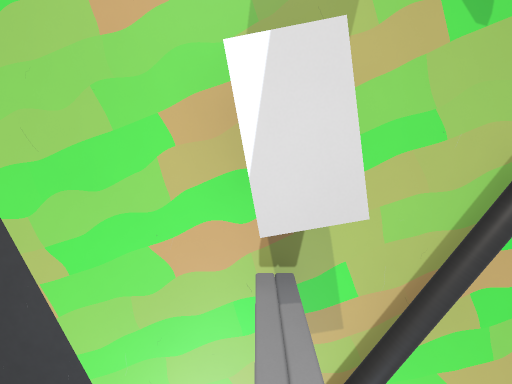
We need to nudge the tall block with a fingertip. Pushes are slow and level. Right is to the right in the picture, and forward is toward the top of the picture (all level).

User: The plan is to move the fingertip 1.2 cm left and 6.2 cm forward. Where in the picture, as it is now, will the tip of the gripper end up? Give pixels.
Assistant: [253, 175]

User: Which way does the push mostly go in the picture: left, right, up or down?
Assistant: up

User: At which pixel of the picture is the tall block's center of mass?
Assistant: [286, 136]

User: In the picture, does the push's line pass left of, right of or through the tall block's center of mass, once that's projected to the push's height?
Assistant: Left of it

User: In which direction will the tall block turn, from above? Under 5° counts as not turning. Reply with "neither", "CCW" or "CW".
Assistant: CW

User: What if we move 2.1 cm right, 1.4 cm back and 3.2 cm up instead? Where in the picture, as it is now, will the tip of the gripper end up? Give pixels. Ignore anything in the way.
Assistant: [322, 343]
